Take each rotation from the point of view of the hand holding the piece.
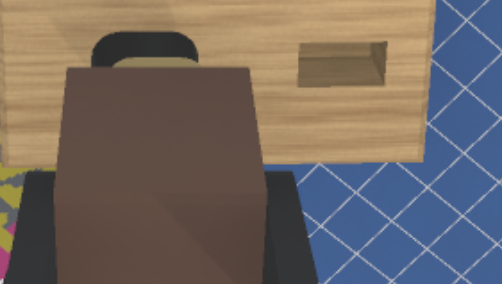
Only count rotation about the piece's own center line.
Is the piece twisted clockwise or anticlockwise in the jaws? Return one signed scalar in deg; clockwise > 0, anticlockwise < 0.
0
